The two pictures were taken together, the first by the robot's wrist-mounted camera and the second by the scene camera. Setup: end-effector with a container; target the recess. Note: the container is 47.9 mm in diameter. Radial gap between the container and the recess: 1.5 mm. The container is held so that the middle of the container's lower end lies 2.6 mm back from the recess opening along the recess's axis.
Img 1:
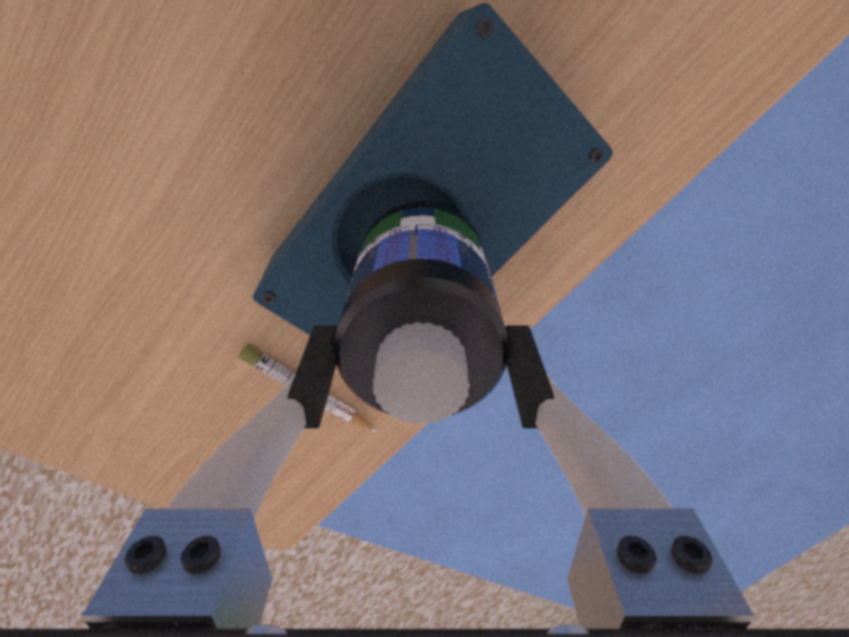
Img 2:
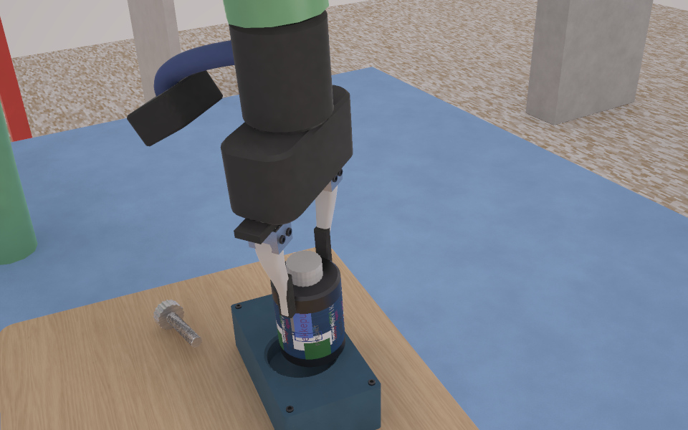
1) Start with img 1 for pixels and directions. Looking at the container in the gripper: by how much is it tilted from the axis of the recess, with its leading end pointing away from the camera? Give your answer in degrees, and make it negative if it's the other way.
0

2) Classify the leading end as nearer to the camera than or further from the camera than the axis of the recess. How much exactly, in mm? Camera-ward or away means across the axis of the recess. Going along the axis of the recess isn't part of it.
6.5 mm further

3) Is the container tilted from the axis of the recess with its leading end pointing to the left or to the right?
right

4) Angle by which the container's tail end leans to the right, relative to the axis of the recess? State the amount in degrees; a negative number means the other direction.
-6
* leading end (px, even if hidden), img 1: (422, 259)
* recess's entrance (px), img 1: (402, 244)
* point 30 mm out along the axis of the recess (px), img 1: (407, 278)
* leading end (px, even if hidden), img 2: (312, 344)
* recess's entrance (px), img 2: (301, 351)
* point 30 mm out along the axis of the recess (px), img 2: (299, 318)
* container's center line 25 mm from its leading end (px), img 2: (310, 319)
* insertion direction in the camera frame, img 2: [0.03, 0.87, 0.49]
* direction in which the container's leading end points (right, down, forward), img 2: [0.05, 0.82, 0.57]
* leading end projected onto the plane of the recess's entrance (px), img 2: (313, 347)
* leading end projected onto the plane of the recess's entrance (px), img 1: (421, 256)
